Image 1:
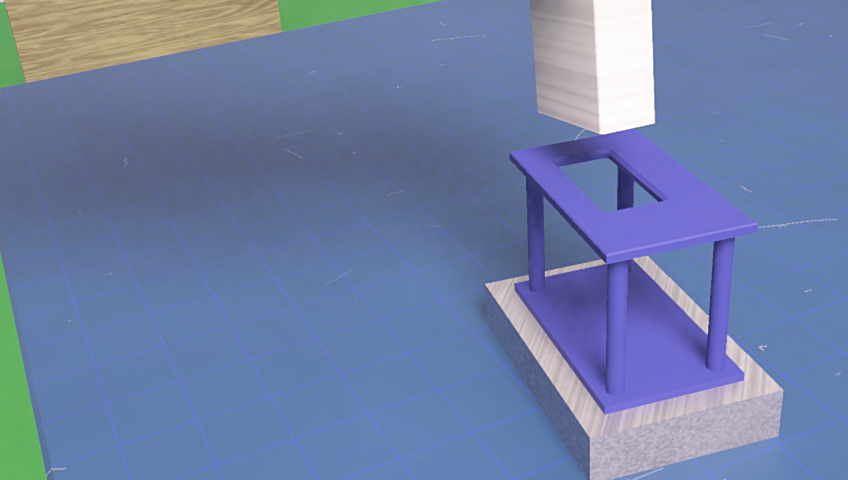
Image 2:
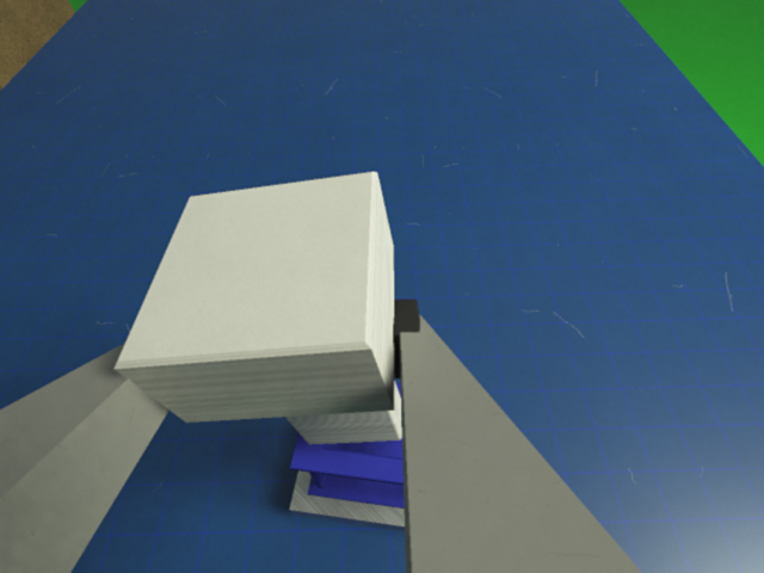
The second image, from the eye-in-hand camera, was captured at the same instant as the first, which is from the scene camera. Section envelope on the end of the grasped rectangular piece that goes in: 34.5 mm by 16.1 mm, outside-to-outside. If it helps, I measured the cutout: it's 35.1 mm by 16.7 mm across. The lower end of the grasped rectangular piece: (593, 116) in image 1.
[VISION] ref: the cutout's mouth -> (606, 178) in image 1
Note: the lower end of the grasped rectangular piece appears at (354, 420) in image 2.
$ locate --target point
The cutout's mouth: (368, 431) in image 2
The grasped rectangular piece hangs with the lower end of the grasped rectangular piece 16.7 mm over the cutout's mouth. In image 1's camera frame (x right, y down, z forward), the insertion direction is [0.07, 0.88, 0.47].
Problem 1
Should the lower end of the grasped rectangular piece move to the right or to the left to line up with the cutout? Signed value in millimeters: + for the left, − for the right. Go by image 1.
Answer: -3.7
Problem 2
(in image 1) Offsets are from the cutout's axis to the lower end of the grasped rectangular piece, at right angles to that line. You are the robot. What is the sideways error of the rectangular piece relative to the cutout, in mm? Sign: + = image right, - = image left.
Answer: -3.7 mm
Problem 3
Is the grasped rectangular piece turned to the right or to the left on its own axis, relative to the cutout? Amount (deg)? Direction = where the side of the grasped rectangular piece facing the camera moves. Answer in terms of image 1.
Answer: 7° right
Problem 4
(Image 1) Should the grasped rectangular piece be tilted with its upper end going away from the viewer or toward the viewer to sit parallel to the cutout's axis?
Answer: toward
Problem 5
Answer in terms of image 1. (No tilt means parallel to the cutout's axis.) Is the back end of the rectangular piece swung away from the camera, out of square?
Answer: Yes
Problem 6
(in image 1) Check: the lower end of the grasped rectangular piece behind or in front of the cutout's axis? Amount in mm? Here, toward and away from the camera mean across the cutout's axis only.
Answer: 2.9 mm behind
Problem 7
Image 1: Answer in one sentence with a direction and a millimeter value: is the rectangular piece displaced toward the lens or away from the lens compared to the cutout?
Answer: It is displaced 2.9 mm away from the lens.
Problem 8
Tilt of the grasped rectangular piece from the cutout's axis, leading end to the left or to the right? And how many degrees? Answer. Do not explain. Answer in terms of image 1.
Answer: 3° right
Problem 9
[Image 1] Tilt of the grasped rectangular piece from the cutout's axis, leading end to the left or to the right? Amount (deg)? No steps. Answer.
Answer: 3° right
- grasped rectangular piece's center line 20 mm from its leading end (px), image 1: (589, 41)
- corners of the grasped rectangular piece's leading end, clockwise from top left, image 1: (536, 111), (586, 101), (656, 122), (601, 134)
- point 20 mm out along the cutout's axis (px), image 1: (607, 109)
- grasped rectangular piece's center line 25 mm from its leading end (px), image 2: (338, 391)
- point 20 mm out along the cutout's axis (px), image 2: (366, 412)
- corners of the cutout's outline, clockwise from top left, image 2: (330, 406), (414, 416), (410, 458), (321, 446)
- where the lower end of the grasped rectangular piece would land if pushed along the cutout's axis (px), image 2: (357, 435)
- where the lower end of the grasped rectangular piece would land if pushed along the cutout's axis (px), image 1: (593, 173)
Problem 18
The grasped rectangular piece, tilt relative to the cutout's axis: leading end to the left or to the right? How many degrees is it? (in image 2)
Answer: 8° right
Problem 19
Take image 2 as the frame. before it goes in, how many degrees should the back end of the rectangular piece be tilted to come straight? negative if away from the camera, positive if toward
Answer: +3°
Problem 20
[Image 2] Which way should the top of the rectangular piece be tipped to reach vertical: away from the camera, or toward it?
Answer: toward
